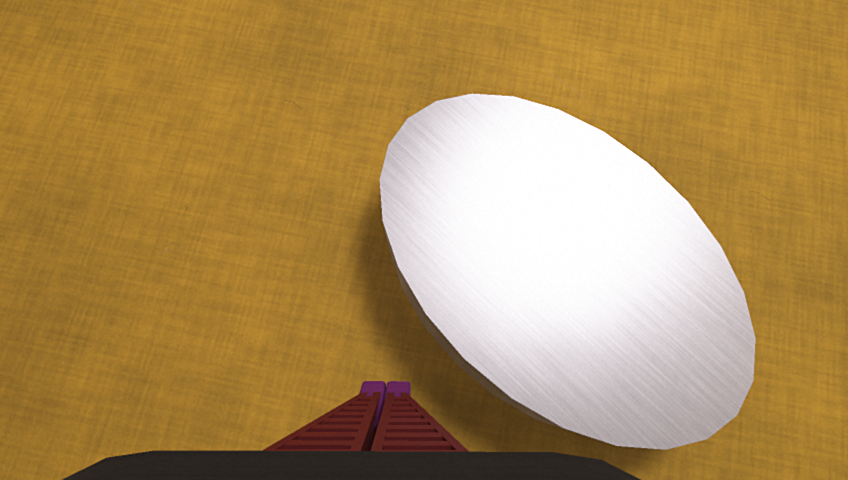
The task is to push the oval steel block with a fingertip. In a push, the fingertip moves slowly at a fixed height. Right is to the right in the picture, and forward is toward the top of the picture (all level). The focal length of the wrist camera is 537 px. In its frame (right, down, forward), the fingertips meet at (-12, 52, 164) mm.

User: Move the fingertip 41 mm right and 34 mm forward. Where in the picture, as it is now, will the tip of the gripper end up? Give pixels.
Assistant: (516, 298)

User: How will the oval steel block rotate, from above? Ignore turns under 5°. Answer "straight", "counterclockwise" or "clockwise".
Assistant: straight

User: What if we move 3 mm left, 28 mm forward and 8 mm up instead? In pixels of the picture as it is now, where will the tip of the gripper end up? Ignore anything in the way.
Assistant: (377, 315)

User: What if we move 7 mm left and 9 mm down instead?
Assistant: (365, 409)
